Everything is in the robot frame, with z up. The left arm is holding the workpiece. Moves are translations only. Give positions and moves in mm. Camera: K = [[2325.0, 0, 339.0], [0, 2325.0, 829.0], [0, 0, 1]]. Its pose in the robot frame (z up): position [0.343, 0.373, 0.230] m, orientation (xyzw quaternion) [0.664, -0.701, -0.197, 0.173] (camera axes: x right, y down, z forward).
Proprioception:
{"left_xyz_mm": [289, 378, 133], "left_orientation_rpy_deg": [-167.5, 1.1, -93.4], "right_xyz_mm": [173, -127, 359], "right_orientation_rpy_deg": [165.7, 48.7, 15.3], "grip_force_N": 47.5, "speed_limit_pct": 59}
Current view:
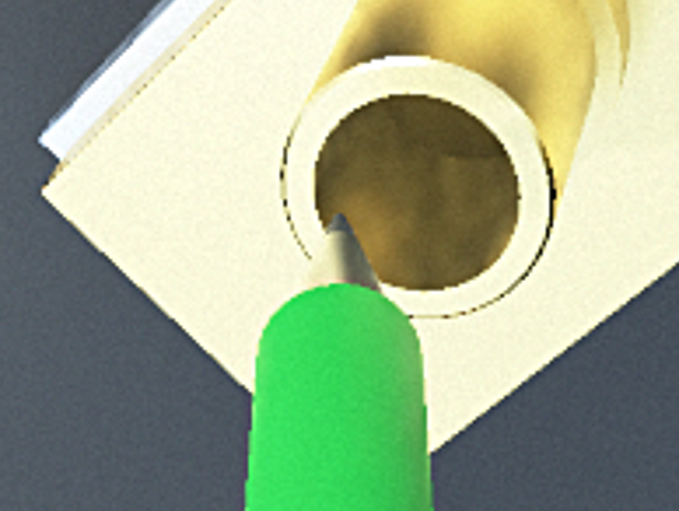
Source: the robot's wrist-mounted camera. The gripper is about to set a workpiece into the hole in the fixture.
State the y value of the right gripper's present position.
-127
